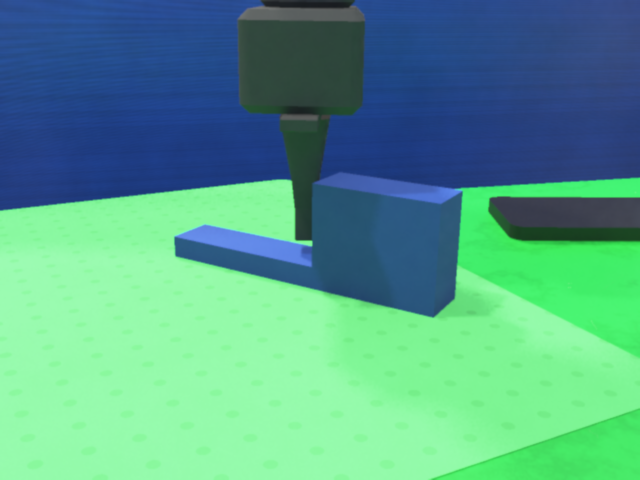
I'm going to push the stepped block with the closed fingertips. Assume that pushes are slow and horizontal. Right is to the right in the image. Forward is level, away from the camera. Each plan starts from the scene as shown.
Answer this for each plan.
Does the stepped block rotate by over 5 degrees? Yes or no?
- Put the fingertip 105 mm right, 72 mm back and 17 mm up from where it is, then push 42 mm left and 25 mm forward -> No
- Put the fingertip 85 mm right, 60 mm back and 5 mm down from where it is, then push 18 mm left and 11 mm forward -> No
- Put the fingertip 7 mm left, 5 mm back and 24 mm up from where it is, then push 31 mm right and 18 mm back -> No
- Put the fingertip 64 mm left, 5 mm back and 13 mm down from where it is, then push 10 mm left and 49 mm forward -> Yes
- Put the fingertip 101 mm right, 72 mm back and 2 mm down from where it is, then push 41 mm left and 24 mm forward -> No
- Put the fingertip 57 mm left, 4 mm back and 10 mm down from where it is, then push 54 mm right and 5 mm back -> Yes
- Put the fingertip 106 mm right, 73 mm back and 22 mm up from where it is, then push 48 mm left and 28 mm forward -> No
